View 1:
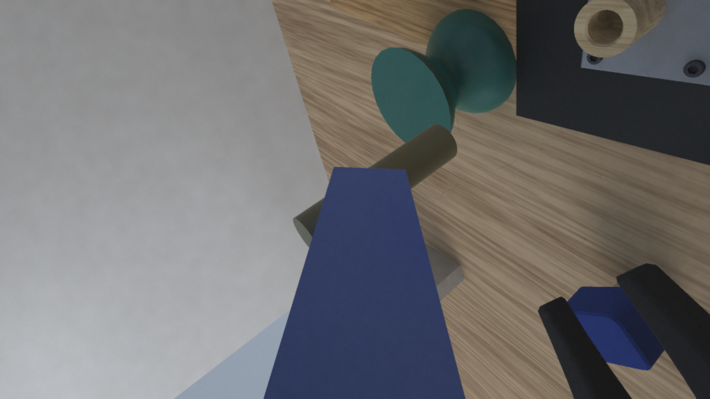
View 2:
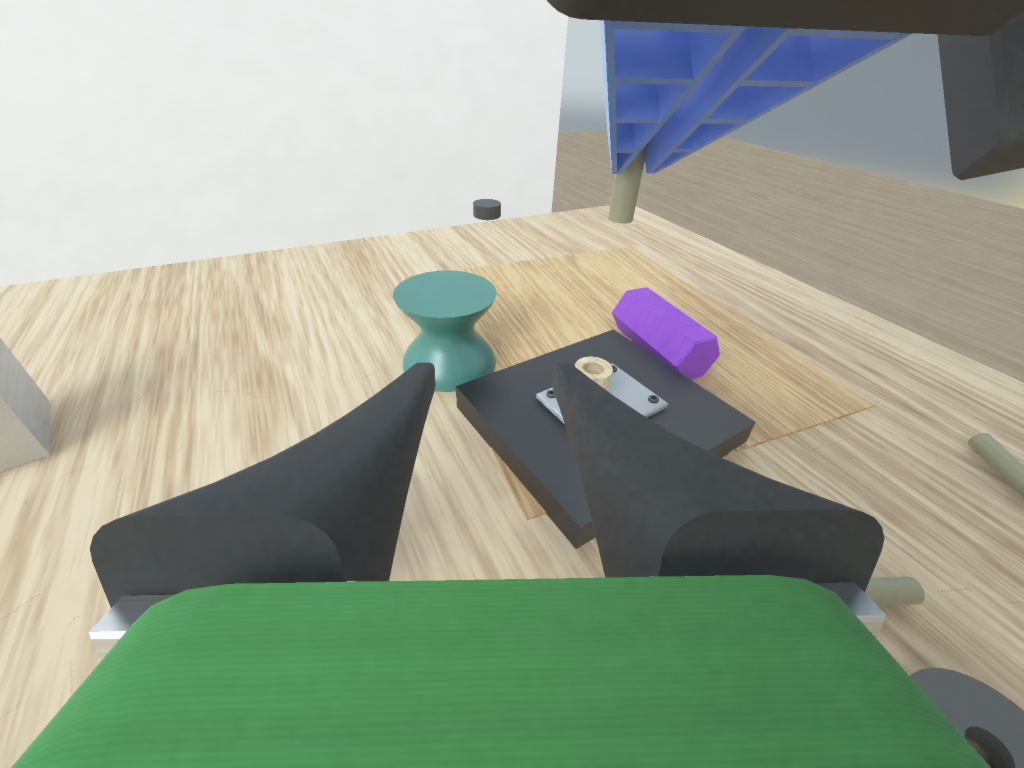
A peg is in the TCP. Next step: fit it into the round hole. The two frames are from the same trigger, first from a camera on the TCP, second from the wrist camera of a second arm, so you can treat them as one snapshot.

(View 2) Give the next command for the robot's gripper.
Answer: It's lined up and straight, so guide it straight in.
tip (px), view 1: (441, 142)
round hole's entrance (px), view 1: (603, 28)
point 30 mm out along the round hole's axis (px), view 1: (545, 69)
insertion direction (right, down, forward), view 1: [0.77, -0.54, 0.34]
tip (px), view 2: (620, 219)
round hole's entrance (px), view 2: (593, 367)
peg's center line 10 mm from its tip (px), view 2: (625, 192)
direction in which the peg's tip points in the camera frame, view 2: [-0.04, 0.79, 0.61]
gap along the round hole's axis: 73 mm
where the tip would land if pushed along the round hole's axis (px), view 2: (593, 367)
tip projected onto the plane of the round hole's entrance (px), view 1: (603, 28)
